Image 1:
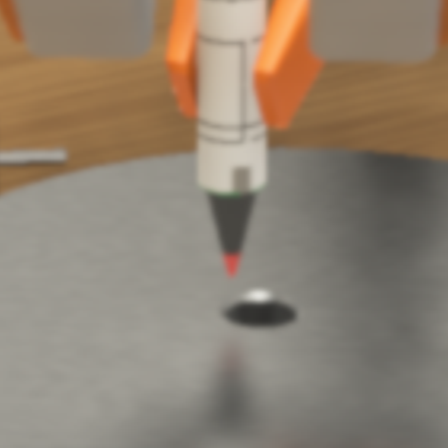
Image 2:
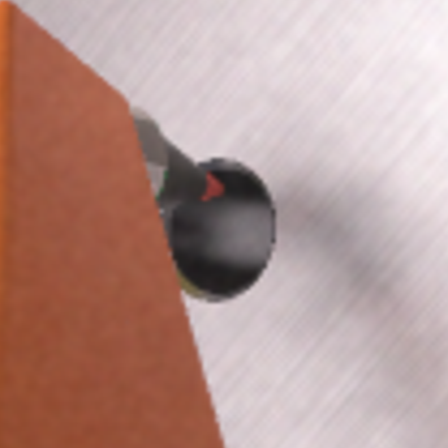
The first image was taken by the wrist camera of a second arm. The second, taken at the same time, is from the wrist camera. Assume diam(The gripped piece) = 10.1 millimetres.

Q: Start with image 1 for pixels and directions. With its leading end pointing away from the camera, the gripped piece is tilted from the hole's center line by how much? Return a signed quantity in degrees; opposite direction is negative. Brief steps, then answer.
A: If it were straight, the gripped piece would be seen about 66° from end-on
It's seen about 66° from end-on
Its back end leans 66 - 66 = 0°
Answer: 0
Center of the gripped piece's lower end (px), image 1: [231, 275]
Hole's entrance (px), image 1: [261, 310]
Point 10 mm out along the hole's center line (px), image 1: [261, 249]
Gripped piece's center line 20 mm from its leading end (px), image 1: [231, 150]
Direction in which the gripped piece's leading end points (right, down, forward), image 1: [-0.01, 0.97, 0.25]
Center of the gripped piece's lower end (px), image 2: [218, 189]
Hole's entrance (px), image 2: [215, 229]
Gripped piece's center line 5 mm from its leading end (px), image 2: [185, 181]
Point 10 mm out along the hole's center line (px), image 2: [151, 217]
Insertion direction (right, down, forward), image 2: [0.58, 0.29, 0.76]
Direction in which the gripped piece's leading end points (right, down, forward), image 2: [0.58, 0.30, 0.76]
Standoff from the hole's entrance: 5.3 mm
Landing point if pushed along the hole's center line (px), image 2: [250, 196]
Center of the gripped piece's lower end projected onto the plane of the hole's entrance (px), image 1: [231, 307]
